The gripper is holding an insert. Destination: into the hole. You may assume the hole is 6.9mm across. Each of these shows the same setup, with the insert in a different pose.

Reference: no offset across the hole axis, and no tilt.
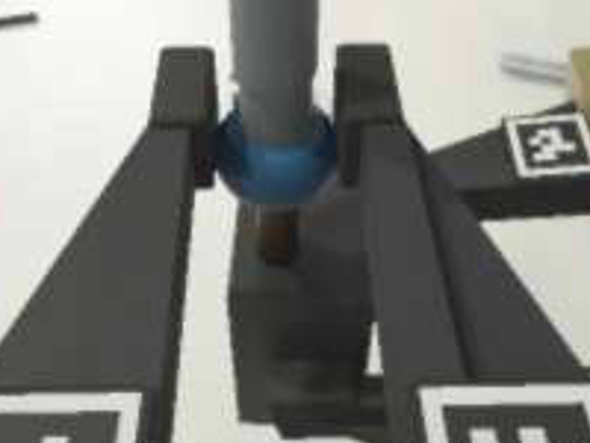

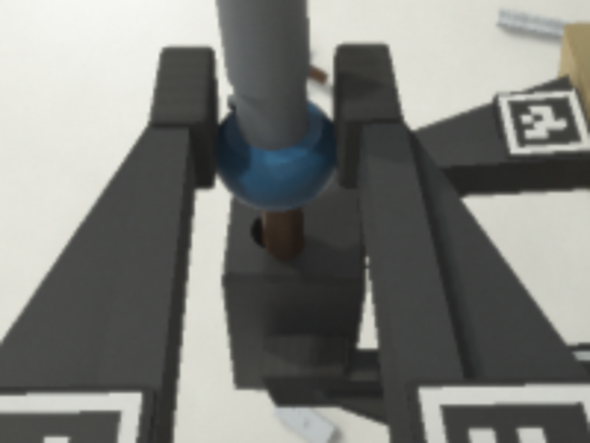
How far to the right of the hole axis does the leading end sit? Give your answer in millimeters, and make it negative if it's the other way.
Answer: 2.0

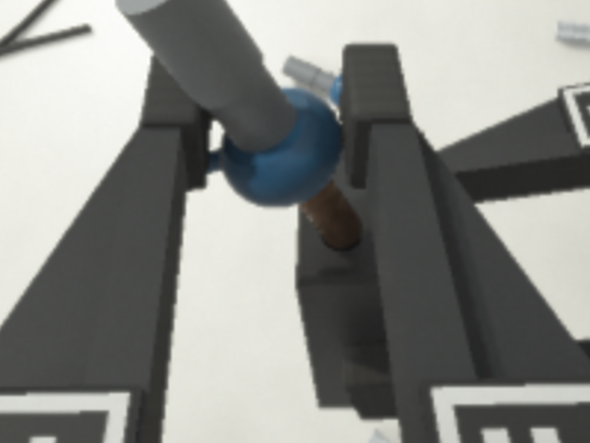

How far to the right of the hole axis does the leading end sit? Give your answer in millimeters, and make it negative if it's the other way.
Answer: 0.4

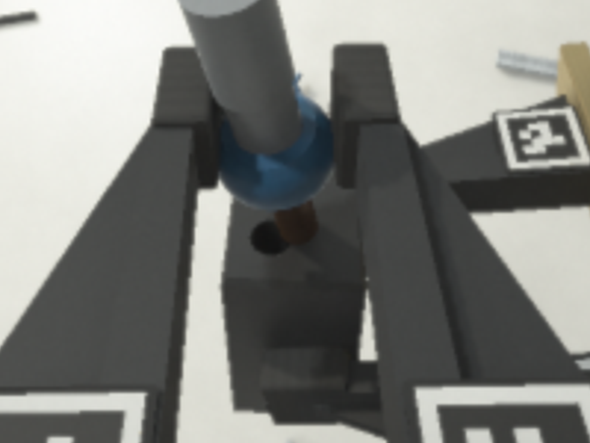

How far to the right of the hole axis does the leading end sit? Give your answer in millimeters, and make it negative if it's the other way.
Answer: 4.5

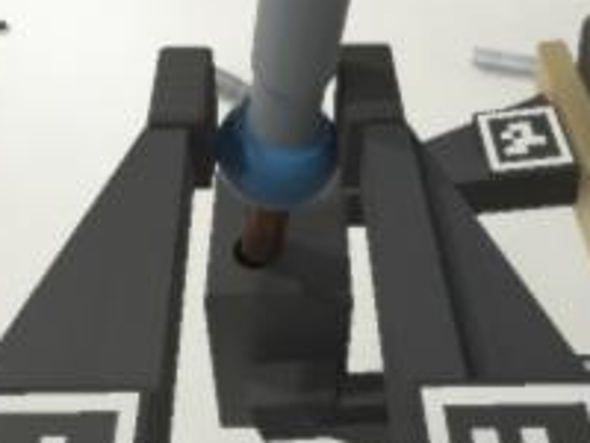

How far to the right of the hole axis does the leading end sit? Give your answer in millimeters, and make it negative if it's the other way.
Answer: 1.2

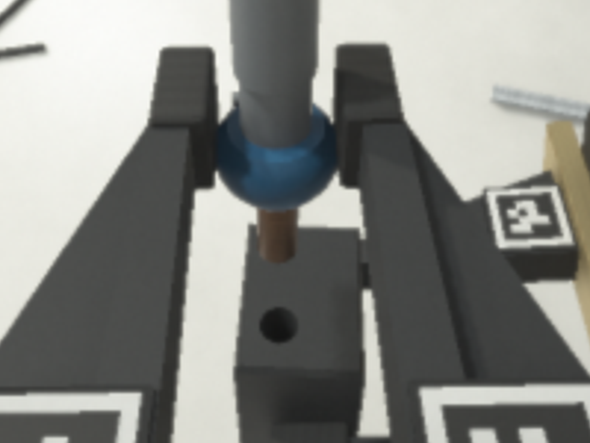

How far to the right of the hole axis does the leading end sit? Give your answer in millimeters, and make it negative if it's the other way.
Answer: 0.0

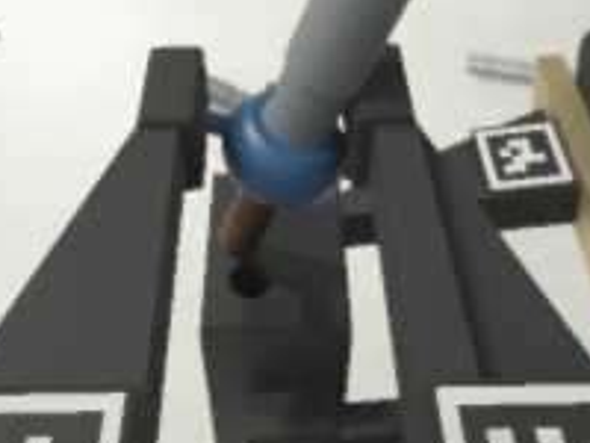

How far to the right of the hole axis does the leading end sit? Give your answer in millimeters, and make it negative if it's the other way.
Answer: -1.7

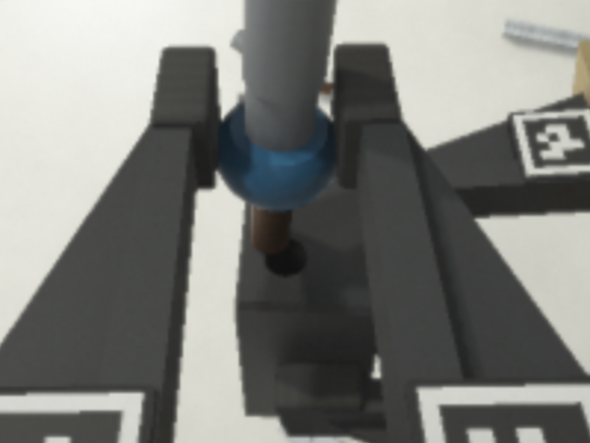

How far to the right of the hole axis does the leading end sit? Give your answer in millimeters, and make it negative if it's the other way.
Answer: -2.5
